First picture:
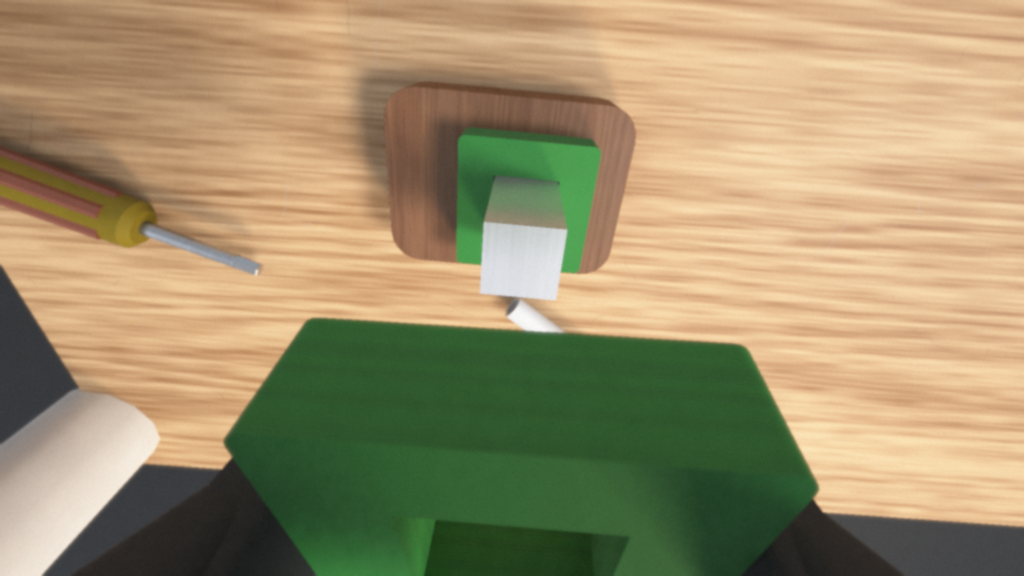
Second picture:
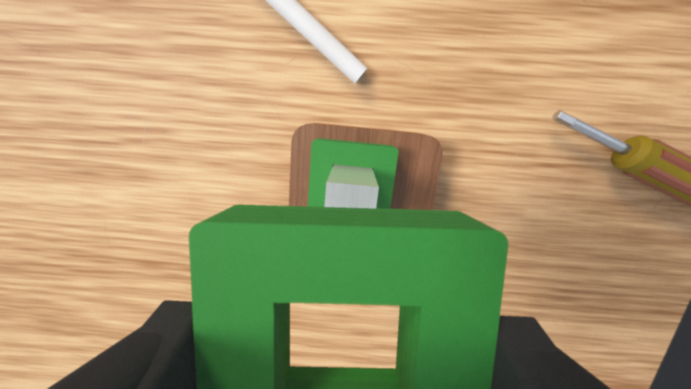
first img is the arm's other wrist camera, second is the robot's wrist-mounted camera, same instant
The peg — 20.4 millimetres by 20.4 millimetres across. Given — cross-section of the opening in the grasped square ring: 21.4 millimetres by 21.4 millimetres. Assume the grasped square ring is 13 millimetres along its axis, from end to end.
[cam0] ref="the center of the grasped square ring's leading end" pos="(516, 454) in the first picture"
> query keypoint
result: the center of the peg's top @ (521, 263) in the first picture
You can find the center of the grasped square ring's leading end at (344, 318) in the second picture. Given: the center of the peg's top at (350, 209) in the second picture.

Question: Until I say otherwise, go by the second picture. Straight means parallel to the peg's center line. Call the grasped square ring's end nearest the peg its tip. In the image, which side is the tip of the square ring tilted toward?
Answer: Left
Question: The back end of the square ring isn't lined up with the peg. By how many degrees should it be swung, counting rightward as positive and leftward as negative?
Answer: -2°
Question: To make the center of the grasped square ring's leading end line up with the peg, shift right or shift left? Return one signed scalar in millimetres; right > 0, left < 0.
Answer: 0.2
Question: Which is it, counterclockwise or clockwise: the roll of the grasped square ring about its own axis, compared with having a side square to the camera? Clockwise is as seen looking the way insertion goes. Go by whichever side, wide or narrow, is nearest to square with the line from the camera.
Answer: clockwise
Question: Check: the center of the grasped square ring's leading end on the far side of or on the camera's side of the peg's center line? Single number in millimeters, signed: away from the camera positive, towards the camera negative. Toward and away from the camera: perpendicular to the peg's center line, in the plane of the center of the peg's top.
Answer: 2.8
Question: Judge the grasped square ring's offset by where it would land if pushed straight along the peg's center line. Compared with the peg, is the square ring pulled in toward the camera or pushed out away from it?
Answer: Pushed out
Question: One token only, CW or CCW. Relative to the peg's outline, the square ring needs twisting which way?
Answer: CW
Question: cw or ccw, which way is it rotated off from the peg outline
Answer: ccw
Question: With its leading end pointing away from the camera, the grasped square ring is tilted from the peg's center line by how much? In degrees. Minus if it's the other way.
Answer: 7
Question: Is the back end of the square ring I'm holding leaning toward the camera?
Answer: Yes.
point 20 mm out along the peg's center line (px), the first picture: (520, 305)
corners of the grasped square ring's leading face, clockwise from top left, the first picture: (298, 313), (756, 342), (652, 541), (378, 517)
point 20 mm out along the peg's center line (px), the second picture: (349, 228)
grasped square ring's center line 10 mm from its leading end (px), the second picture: (345, 354)
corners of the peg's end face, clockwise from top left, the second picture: (326, 182), (378, 187), (372, 235), (322, 230)
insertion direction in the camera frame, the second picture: [0.03, -0.27, 0.96]
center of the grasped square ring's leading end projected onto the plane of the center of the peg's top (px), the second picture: (349, 216)
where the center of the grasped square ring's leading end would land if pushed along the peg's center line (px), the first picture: (522, 253)
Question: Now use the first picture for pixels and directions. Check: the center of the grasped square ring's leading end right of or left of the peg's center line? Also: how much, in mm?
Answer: right, 0.2 mm
